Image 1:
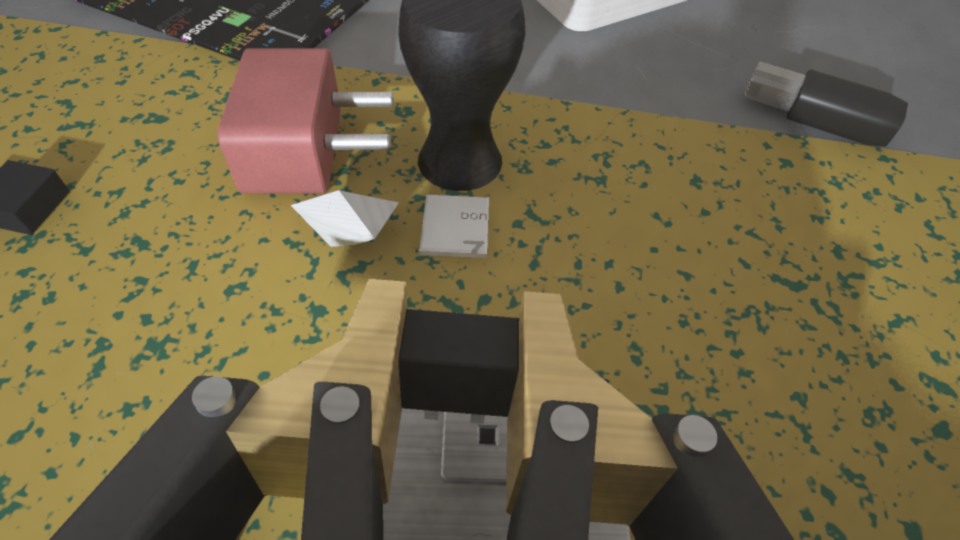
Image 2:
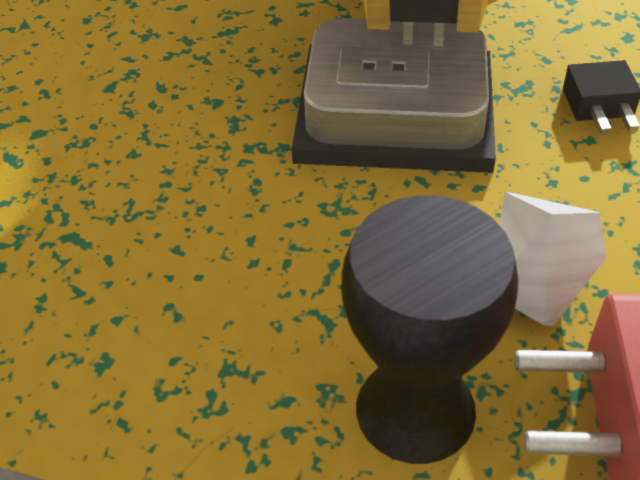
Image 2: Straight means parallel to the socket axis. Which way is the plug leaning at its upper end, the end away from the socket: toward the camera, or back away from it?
Toward the camera

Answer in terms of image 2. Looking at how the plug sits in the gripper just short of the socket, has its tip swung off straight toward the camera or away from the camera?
Its tip has swung 3.1° away from the camera.

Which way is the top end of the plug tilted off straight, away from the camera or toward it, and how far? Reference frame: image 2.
Toward the camera, 3.1 degrees

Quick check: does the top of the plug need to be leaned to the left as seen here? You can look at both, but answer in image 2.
No.

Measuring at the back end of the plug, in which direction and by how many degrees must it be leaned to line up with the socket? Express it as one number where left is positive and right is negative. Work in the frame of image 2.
-1.8°

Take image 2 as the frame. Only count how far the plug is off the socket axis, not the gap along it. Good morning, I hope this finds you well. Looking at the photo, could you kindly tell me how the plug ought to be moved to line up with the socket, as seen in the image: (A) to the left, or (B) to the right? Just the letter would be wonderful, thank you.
A

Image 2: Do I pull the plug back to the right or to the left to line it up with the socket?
left

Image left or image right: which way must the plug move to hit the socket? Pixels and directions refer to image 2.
Image left

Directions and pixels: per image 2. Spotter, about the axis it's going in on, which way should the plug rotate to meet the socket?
Counterclockwise
